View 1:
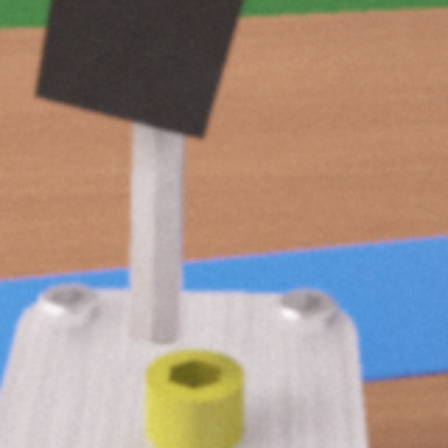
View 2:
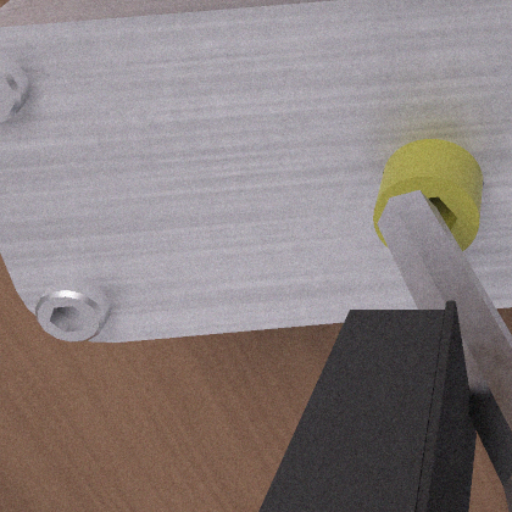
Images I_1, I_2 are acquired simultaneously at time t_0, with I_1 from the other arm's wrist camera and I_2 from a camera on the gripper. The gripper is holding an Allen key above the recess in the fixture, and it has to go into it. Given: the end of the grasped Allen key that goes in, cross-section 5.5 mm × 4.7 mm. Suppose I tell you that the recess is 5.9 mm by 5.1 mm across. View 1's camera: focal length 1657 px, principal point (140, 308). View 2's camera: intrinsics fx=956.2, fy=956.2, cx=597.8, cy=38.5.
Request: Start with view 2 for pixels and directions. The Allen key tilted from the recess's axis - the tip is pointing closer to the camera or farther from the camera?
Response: Farther

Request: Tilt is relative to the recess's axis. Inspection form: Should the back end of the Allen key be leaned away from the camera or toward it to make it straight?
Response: The back end should be leaned 7° away from the camera.

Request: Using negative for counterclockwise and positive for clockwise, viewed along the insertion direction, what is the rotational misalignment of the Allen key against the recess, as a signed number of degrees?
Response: +3°

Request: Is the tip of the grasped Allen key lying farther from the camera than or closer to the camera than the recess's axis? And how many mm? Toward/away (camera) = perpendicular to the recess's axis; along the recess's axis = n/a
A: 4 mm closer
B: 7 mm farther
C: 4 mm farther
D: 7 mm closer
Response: A

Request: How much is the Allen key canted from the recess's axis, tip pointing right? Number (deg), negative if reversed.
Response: -22
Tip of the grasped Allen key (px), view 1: (154, 341)
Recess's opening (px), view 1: (194, 374)
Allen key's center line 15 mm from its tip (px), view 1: (157, 187)
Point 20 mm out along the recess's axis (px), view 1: (196, 191)
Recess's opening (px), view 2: (426, 220)
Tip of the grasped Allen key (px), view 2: (406, 214)
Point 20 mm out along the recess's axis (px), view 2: (400, 378)
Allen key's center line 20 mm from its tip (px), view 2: (483, 357)
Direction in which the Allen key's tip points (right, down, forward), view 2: [-0.44, -0.37, 0.82]
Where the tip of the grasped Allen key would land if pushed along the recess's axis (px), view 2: (411, 187)
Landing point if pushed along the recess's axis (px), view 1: (154, 377)
